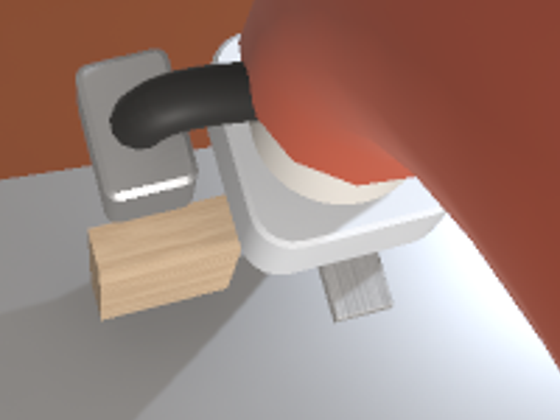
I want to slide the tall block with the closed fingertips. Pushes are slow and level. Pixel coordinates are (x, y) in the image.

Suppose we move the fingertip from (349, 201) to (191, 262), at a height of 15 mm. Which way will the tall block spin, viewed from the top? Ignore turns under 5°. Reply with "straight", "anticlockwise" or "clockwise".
straight
